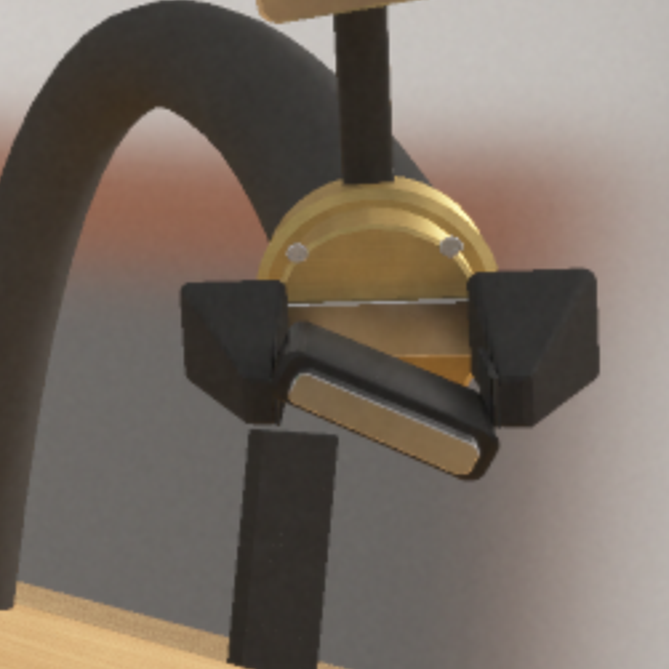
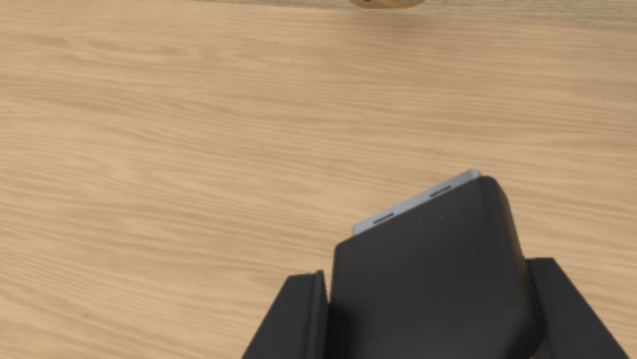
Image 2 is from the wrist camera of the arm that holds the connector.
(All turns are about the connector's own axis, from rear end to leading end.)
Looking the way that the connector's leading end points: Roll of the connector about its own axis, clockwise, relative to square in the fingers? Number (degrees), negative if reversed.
-27
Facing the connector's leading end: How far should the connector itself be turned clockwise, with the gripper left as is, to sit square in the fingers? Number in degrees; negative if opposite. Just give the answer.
-27
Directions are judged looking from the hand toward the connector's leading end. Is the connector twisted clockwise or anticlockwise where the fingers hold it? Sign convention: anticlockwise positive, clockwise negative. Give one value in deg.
27
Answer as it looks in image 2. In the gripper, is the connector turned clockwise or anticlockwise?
Anticlockwise
